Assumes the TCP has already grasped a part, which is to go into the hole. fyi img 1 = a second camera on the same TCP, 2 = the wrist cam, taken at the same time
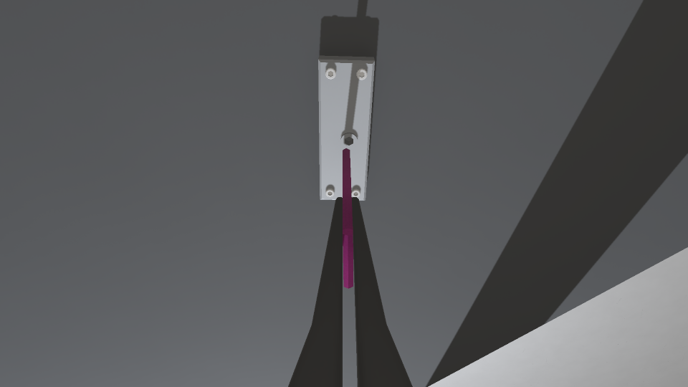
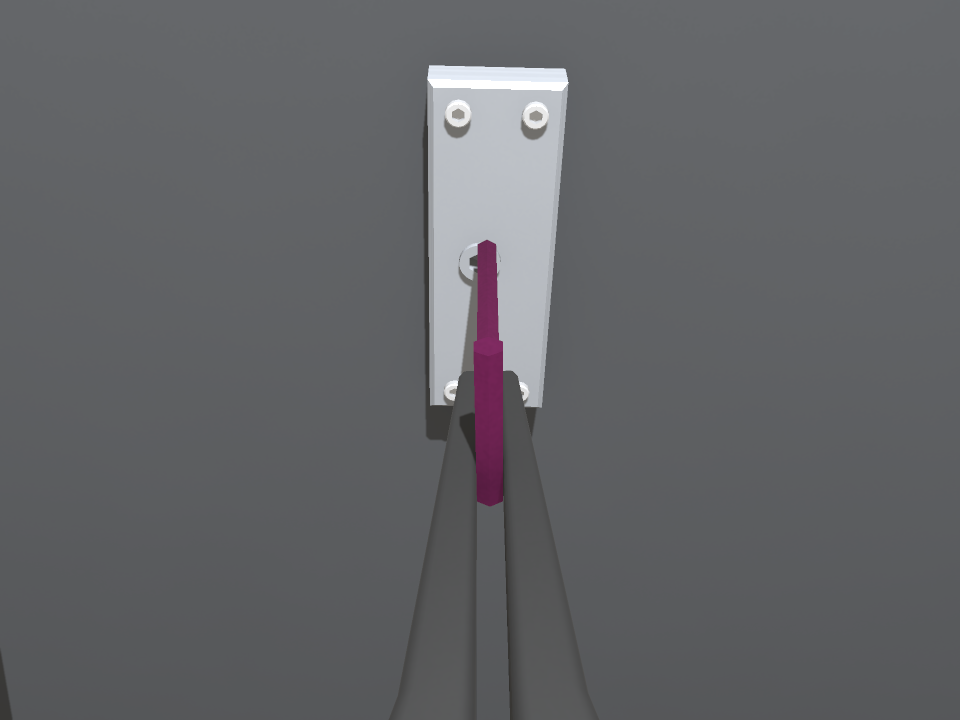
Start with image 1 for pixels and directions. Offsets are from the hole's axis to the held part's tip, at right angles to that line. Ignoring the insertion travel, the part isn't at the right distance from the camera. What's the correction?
Bring it closer to the camera.
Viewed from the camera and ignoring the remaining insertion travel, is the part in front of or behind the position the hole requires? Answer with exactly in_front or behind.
behind
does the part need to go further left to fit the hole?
no
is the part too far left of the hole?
yes
